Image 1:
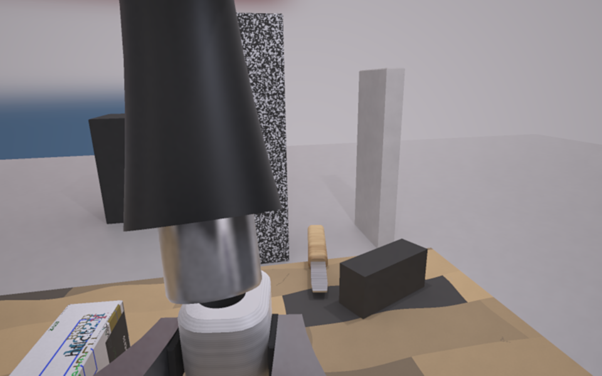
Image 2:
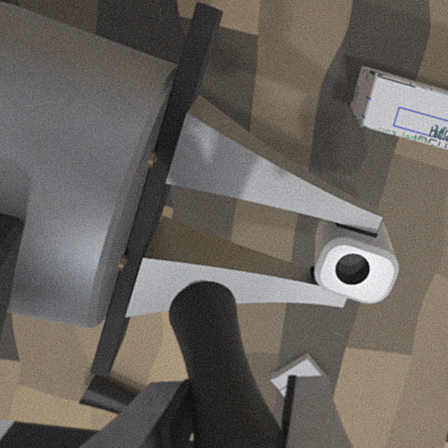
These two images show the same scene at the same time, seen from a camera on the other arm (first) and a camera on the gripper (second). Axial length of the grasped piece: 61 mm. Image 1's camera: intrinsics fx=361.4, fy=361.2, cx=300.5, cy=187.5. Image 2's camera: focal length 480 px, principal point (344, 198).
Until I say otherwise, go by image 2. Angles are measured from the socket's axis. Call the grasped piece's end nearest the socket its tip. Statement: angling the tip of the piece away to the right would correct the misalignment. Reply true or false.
true

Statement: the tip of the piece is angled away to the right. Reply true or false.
false

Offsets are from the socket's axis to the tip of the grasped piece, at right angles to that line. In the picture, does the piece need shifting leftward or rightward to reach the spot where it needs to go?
It needs shifting rightward.

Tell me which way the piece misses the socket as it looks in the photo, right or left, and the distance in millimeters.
Left, 43.2 millimeters
